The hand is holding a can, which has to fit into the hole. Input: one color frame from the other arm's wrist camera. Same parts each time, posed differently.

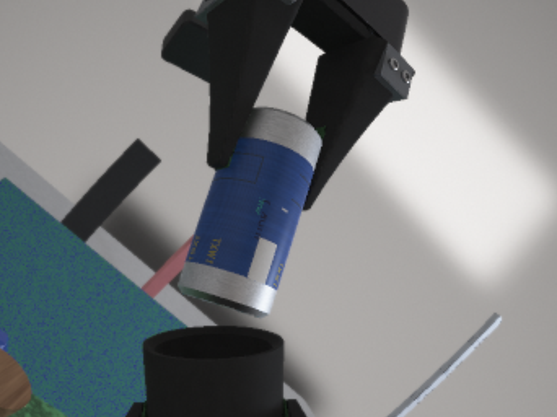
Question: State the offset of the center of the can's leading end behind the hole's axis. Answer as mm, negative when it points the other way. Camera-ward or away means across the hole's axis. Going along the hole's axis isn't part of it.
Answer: 17.8

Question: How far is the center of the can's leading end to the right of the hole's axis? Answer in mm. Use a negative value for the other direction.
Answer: 2.7

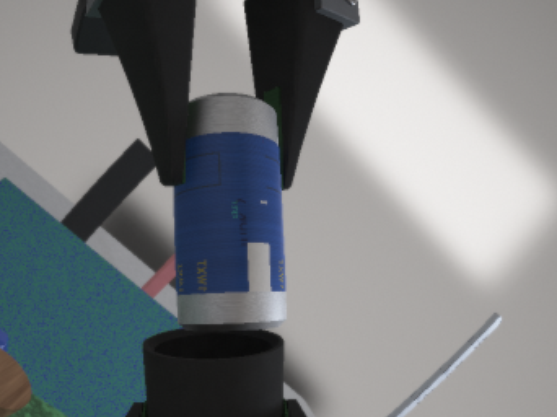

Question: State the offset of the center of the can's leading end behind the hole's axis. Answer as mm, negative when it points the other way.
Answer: 1.3

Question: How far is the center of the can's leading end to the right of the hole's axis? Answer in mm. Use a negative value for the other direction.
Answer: 5.5

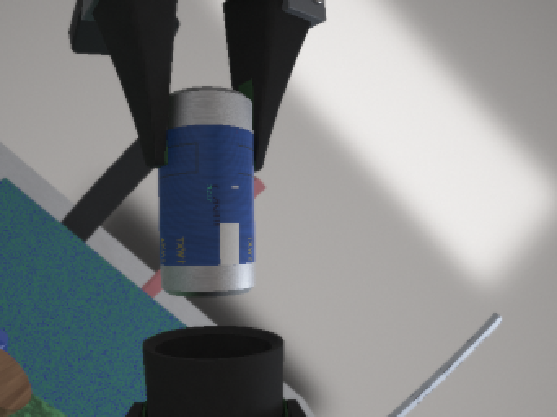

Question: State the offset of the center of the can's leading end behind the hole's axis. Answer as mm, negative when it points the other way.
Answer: 23.0

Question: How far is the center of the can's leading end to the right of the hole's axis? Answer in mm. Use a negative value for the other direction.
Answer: -1.1

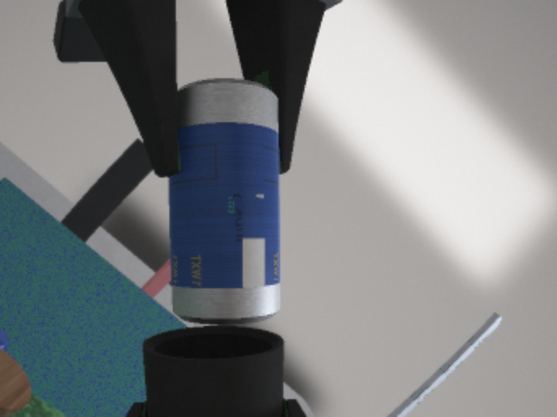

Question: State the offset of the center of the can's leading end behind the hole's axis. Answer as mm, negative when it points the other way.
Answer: 4.0

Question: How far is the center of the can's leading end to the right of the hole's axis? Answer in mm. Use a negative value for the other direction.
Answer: 3.8

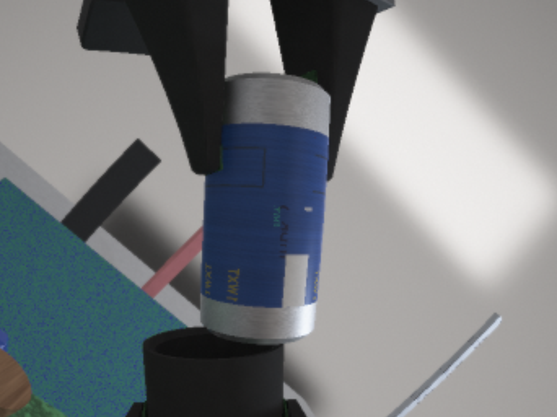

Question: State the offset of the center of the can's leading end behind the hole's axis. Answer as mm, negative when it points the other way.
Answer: -4.0

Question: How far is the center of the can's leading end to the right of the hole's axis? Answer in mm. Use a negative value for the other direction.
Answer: 12.0

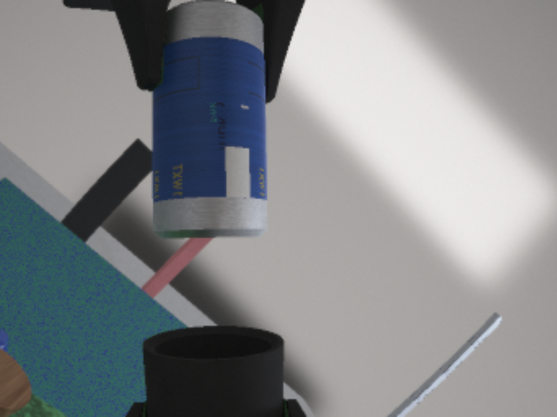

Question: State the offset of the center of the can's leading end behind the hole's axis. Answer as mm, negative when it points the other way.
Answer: 0.0

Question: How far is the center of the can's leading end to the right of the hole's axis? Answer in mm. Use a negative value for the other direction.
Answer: 0.0

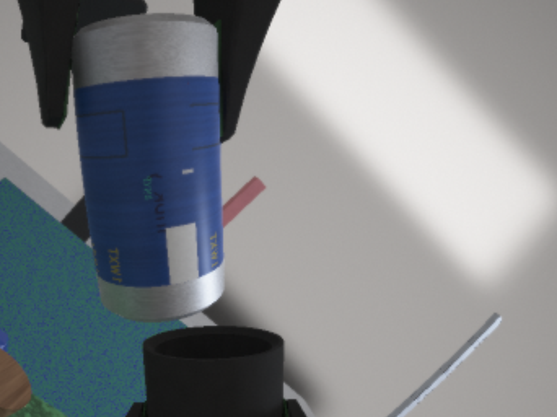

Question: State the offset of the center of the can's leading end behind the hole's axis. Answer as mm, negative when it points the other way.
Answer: -10.7

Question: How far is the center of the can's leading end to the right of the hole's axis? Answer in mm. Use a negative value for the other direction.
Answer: -12.8
